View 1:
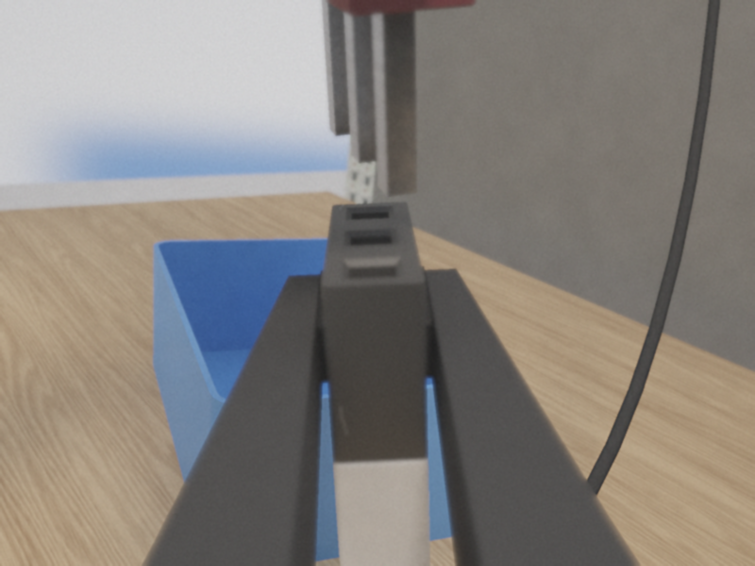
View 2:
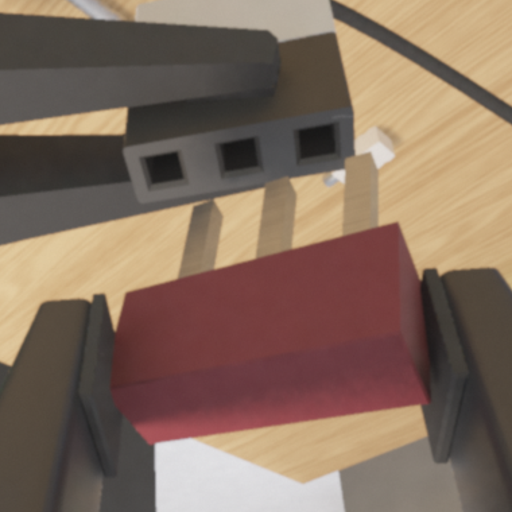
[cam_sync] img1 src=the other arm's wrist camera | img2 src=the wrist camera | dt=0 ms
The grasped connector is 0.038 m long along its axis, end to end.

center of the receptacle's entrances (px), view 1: (371, 237)
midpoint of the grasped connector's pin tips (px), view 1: (368, 157)
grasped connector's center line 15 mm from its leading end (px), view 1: (363, 39)
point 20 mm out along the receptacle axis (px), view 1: (364, 75)
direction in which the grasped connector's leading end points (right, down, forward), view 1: [0.03, 0.88, 0.48]
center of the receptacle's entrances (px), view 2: (239, 158)
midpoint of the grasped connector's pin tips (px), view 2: (281, 189)
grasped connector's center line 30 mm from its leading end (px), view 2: (263, 344)
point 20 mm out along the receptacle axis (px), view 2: (244, 244)
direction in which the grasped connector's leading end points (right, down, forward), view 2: [0.18, -0.79, 0.59]
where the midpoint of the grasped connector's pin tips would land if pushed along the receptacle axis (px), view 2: (277, 152)
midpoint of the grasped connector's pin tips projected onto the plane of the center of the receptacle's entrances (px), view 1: (371, 224)

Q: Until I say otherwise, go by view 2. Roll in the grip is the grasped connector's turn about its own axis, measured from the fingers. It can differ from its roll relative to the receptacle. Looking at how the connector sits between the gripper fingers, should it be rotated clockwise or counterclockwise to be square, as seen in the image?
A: Clockwise

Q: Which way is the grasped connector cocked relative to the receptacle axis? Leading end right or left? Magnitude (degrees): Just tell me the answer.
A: right, 8°

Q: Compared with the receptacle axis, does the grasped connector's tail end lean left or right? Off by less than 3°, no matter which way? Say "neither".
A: left

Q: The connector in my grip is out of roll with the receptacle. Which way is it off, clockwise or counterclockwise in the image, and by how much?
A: Counterclockwise, by 16°.

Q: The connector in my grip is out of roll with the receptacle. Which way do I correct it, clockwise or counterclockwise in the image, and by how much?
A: Clockwise, by 16°.

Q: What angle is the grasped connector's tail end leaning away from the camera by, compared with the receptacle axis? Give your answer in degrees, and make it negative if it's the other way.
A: 1

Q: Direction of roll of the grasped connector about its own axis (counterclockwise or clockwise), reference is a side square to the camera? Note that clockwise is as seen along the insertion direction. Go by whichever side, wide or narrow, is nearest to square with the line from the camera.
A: counterclockwise
